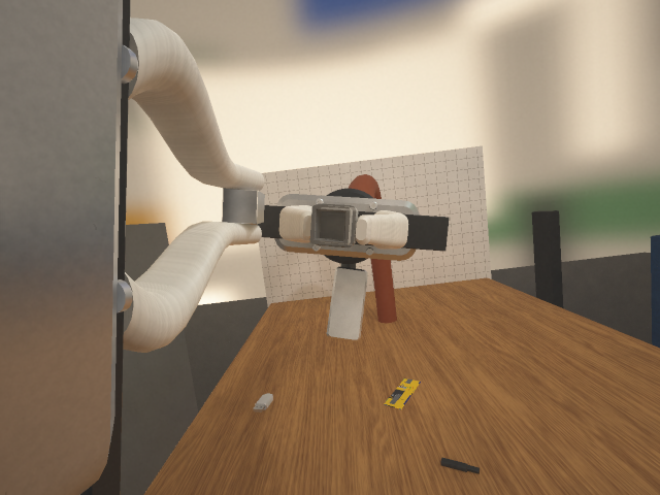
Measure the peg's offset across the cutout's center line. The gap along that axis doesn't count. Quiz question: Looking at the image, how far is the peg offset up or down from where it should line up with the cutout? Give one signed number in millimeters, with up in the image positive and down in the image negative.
+6.8 mm

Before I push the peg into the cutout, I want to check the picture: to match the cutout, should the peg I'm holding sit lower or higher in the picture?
lower

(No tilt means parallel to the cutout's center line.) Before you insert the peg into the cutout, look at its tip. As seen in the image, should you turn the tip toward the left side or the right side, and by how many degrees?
The right side, 15 degrees

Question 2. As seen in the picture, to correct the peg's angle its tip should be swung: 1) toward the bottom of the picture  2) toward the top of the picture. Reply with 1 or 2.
1

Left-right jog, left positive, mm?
-29.0 mm

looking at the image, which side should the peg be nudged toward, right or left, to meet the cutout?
right
